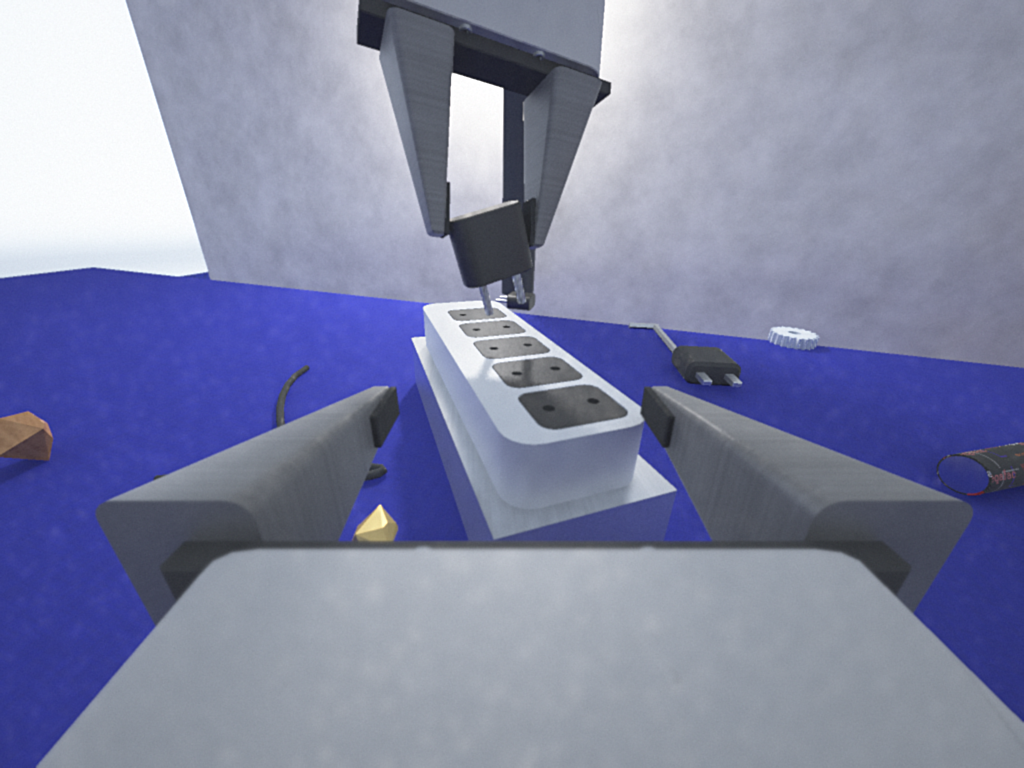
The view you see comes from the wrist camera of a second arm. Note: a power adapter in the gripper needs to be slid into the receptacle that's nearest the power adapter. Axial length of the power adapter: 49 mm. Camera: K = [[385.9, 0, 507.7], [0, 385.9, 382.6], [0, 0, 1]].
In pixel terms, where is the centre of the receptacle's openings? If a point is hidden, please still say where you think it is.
(511, 346)
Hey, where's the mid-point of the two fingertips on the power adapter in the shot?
(487, 242)
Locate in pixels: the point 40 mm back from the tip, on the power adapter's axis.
(487, 230)
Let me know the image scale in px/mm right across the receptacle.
1.9
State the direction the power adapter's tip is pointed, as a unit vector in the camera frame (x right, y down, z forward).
[0.23, 0.84, 0.49]
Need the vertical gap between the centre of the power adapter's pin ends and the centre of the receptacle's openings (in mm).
17.5 mm
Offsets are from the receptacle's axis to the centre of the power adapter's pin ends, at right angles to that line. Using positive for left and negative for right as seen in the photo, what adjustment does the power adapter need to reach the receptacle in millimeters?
-2.9 mm
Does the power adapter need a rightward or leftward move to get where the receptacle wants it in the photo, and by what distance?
Rightward, 2.9 mm
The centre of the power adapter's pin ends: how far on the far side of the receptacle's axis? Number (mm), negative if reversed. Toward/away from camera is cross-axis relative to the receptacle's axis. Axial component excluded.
10.4
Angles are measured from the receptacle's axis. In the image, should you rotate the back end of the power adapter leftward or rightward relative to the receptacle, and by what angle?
Rightward, 14°
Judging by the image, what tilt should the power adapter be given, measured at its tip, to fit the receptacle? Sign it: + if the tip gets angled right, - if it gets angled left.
-14°
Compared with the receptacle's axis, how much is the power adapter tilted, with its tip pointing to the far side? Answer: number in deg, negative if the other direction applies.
5
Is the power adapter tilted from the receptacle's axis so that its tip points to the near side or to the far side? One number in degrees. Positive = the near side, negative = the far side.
-5
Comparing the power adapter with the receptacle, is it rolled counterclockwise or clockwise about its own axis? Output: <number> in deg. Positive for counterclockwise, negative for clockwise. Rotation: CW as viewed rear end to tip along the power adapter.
2
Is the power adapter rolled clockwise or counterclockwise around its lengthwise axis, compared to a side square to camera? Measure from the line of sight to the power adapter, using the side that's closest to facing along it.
counterclockwise
